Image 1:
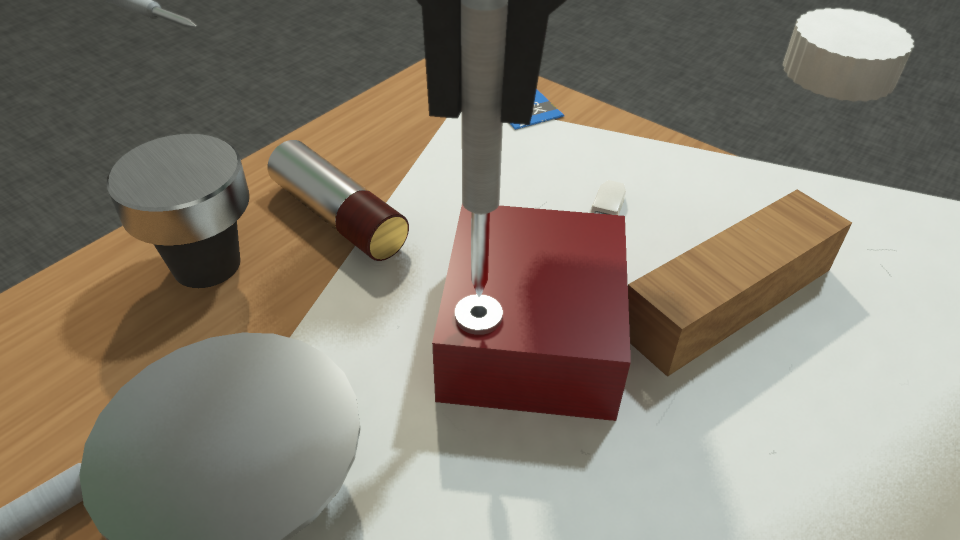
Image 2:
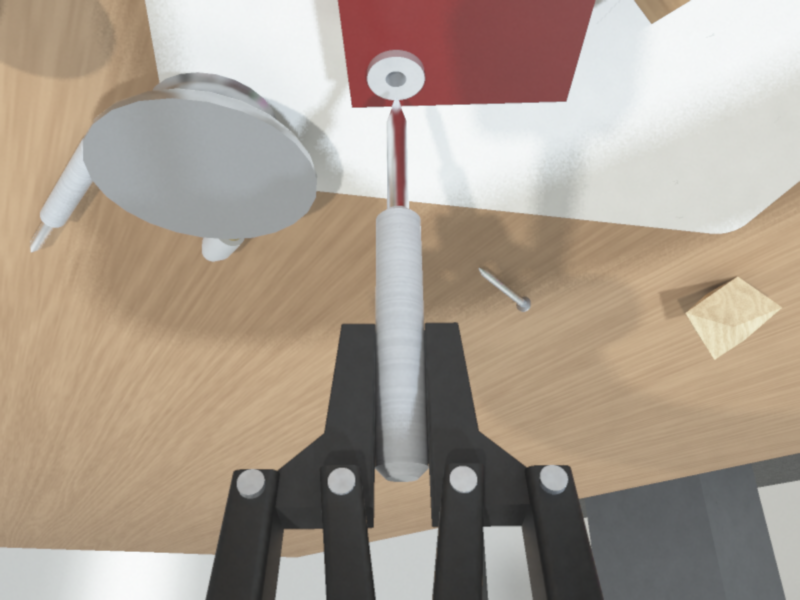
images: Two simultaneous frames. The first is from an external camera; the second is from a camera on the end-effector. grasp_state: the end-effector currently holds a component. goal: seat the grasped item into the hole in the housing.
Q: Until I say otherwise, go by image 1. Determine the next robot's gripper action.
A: It's lined up and straight, so push it straight in.
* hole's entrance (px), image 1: (478, 311)
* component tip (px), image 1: (479, 296)
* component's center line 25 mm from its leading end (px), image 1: (480, 235)
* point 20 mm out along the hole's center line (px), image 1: (479, 265)
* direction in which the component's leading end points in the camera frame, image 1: [-0.01, 0.72, 0.69]
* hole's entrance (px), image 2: (395, 79)
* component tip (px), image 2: (396, 99)
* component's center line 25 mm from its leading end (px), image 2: (397, 178)
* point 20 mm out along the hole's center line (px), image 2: (396, 139)
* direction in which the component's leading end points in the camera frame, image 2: [-0.01, -0.89, 0.45]
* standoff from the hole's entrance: 6.8 mm
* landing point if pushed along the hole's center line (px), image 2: (396, 79)
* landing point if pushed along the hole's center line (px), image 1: (478, 311)
